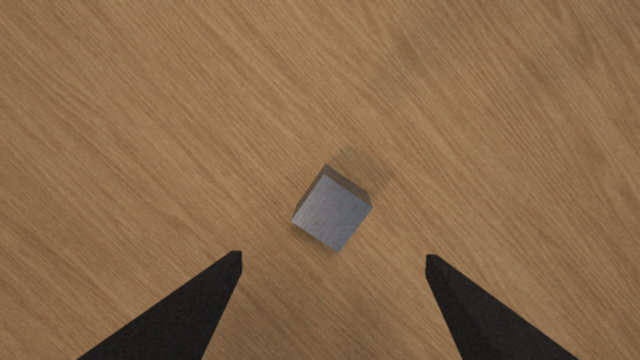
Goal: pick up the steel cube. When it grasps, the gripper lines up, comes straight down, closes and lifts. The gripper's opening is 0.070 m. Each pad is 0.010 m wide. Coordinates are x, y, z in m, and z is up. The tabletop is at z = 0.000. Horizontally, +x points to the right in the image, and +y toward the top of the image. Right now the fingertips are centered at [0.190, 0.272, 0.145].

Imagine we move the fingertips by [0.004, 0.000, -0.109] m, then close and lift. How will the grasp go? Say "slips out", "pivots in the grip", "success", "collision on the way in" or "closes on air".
slips out
